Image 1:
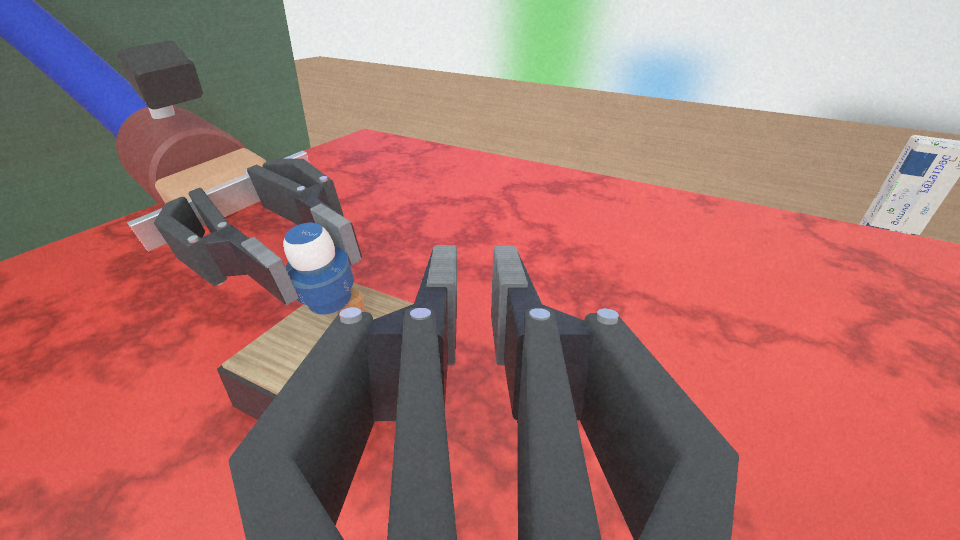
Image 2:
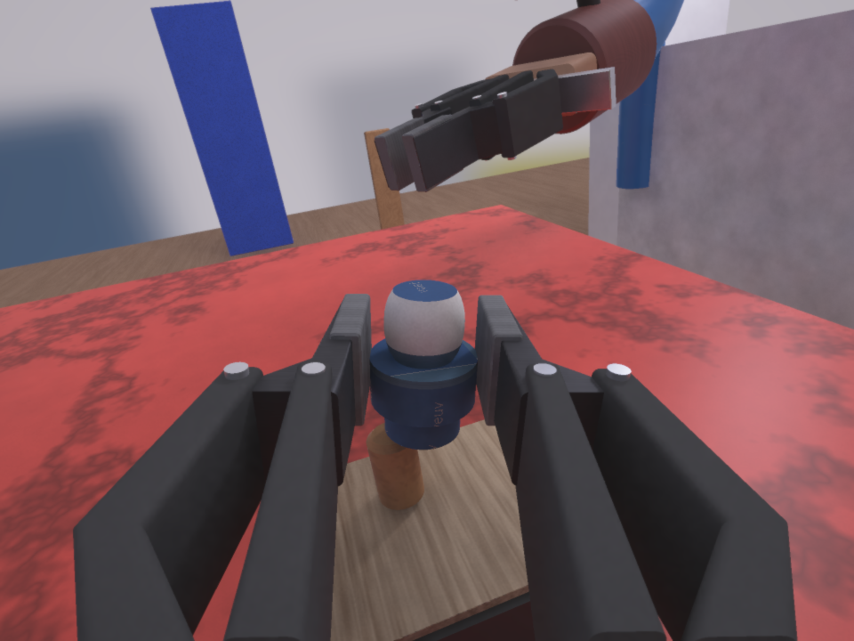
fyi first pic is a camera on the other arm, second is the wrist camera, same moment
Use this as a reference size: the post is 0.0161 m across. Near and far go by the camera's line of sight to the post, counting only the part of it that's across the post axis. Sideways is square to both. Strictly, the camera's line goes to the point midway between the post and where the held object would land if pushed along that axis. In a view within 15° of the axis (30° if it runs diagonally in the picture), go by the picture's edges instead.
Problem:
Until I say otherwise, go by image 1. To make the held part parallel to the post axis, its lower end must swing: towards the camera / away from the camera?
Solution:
towards
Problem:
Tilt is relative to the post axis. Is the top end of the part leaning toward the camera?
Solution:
Yes
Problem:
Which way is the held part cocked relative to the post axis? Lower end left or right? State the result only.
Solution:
right
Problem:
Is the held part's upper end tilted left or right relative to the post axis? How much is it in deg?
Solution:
7° left
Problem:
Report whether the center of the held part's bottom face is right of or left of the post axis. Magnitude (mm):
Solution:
10 mm left
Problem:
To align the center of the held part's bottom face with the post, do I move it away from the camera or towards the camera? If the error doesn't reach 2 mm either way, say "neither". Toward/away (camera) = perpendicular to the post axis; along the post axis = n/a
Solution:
away
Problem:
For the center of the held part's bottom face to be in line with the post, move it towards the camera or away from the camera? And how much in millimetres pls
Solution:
4 mm away
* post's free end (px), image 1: (348,294)
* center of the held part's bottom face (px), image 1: (329,299)
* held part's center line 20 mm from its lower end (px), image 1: (319,272)
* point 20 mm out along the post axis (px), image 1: (343,265)
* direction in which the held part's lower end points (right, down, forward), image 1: [0.05, 0.75, 0.66]
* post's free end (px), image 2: (389,432)
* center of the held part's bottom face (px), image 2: (422,426)
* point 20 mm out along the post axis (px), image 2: (378,381)
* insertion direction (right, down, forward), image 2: [0.13, 0.90, 0.42]
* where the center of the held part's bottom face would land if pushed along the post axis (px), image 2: (423,431)
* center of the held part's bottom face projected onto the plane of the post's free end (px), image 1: (330,301)
